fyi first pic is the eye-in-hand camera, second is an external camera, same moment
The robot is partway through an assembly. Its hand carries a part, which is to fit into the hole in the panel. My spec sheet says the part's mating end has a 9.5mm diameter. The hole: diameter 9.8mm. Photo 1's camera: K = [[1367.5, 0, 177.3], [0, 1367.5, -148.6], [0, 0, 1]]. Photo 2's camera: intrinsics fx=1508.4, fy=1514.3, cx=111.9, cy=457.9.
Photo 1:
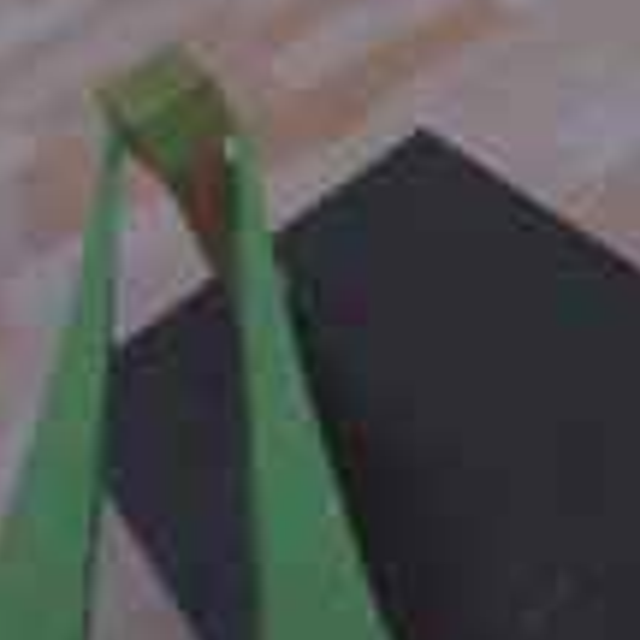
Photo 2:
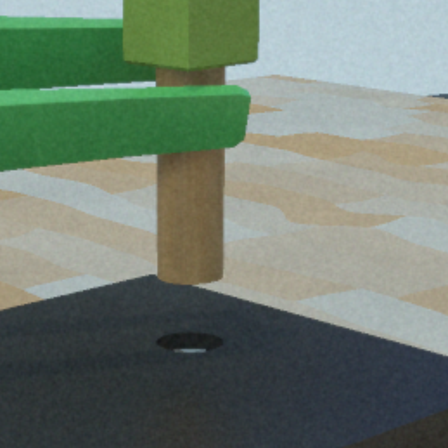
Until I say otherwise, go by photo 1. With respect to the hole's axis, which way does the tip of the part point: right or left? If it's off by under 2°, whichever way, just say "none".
none

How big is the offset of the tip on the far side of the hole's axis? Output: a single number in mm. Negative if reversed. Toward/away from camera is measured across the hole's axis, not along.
0.0

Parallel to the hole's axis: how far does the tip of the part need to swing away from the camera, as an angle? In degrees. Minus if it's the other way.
0

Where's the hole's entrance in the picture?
[283, 342]

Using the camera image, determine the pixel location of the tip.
[259, 294]

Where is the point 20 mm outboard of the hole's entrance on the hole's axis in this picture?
[233, 243]

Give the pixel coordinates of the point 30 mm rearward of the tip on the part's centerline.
[179, 137]

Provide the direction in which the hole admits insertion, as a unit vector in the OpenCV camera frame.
[0.39, 0.84, 0.37]

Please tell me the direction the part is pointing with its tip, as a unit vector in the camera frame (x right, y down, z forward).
[0.39, 0.84, 0.37]

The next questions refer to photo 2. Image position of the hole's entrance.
[189, 342]

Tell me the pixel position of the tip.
[190, 275]

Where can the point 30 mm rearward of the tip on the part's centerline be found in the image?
[190, 59]

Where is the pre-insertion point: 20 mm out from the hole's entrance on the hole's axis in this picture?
[190, 205]

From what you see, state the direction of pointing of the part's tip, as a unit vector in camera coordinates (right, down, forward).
[0.02, 0.93, 0.37]

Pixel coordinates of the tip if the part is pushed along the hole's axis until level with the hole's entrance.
[190, 342]

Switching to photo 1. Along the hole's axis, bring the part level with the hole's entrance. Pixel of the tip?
[283, 342]
